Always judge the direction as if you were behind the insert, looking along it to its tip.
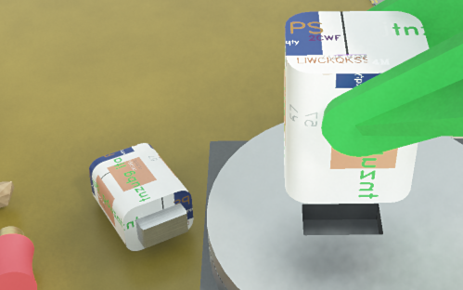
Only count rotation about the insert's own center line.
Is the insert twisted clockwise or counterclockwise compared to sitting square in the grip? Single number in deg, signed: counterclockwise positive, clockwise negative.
10
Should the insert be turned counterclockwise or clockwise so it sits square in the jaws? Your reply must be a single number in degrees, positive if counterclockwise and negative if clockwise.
-10
